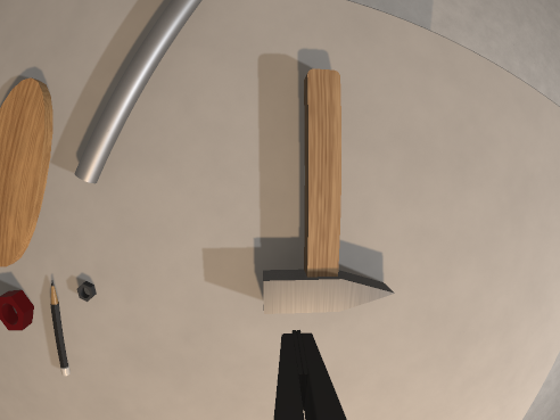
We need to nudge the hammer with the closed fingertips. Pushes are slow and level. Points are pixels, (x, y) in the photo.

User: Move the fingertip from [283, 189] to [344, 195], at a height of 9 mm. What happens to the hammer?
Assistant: It slides, and turns clockwise by about 25° (seen from above).
